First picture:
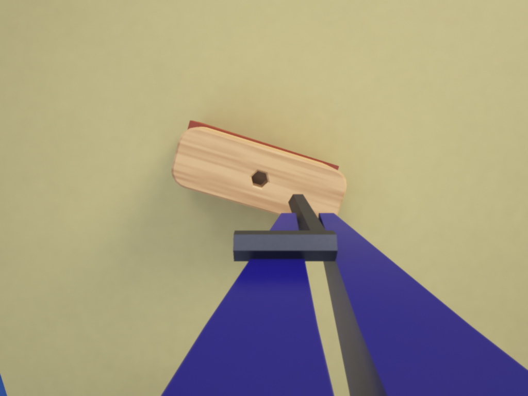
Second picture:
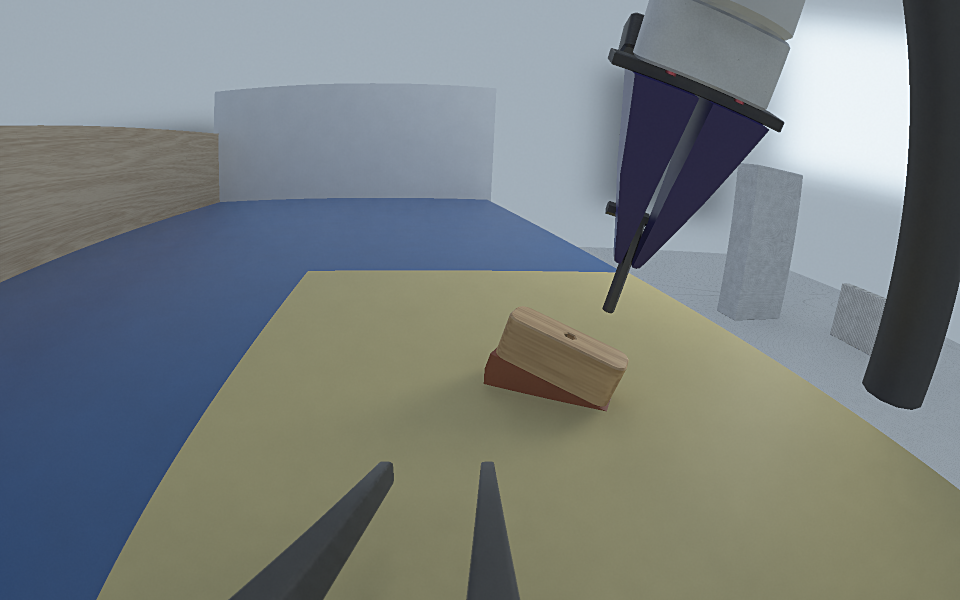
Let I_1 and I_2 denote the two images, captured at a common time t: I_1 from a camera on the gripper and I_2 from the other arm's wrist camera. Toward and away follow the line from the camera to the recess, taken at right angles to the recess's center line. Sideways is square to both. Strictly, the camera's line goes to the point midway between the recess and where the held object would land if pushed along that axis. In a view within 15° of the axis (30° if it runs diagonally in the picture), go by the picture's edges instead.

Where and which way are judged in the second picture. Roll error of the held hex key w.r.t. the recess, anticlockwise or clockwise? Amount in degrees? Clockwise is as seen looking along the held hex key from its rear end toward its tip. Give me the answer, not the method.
Anticlockwise, 17°
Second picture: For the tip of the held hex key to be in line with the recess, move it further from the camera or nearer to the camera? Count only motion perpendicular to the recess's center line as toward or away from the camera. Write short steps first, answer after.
Tip at [607, 311], recess at [570, 335]
Gap along the axis ≈ 23.9 mm
Pushed straight in, it lands at [591, 346]
Its miss has a component of 1.0 px nearer to the camera
Scale that way ≈ 0.67 px/mm
Offset = 1.0 / 0.67 = 1.5 mm
Final answer: Further
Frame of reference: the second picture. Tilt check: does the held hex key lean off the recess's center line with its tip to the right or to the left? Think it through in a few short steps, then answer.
Tip at [607, 311]
30 mm back along its center line: [625, 261]
If it were straight, that would be at [629, 263]
The difference has a component of 3.5 px to the left
At about 1.83 px/mm, that's 3.5 / 1.83 = 1.9 mm
Its rear end leans asin(1.9 / 30) = 4° that way, so its tip points to the right
Final answer: Right
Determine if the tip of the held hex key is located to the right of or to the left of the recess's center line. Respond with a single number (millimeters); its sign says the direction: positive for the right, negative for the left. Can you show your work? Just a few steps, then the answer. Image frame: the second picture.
Tip at [607, 311], recess at [570, 335]
Gap along the axis ≈ 23.9 mm
Pushed straight in, it lands at [591, 346]
Its miss has a component of 23.5 px to the right
Scale that way ≈ 1.71 px/mm
Offset = 23.5 / 1.71 = 13.7 mm
Final answer: 13.7
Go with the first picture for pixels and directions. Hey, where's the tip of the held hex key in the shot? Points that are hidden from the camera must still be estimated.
[297, 202]
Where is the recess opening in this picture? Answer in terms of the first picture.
[259, 179]
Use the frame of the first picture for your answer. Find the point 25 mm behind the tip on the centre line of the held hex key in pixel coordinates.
[304, 216]
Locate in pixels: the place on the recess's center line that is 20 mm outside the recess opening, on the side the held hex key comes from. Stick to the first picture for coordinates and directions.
[262, 187]
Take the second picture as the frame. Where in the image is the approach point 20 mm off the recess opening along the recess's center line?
[583, 306]
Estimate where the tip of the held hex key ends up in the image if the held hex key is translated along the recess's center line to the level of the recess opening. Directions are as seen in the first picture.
[289, 190]
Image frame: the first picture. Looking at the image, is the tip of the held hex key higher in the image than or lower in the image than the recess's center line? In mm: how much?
Lower, 5.0 mm
